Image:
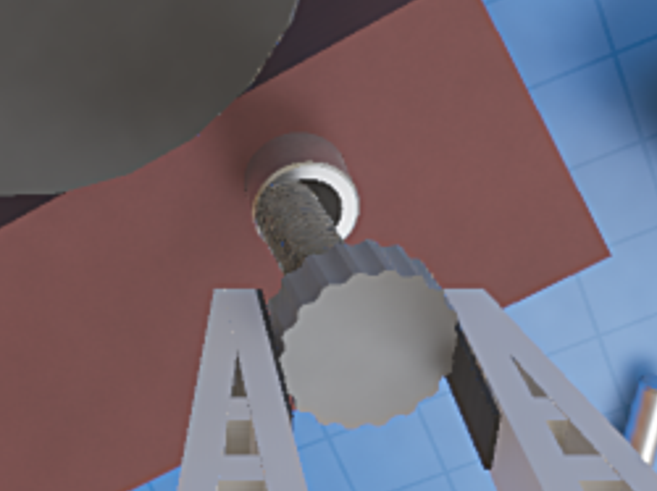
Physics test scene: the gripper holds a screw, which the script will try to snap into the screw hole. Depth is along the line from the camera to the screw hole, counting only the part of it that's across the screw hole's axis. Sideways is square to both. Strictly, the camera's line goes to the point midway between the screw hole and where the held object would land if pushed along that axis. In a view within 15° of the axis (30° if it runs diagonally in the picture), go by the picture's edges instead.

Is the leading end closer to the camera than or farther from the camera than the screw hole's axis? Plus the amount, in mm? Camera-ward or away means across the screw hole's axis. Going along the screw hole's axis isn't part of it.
Closer, 2.3 mm
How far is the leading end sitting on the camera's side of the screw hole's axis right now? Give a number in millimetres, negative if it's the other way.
2.3
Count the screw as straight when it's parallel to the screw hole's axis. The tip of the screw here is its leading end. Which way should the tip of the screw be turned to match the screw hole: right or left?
Right
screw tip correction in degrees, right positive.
7
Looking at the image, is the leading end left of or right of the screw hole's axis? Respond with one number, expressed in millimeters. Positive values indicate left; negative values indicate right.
2.4
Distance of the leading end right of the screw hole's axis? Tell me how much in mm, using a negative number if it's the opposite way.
-2.4
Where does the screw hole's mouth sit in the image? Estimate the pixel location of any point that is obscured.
(306, 211)
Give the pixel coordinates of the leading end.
(284, 208)
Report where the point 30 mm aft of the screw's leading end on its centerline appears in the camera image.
(361, 338)
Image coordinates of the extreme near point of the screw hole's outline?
(296, 180)
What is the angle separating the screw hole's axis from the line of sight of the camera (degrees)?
29°
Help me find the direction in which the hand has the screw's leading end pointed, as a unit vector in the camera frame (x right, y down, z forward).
[-0.12, -0.44, 0.89]
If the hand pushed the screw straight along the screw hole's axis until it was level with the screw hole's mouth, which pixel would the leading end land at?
(282, 201)
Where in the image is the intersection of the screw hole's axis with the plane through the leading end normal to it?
(308, 217)
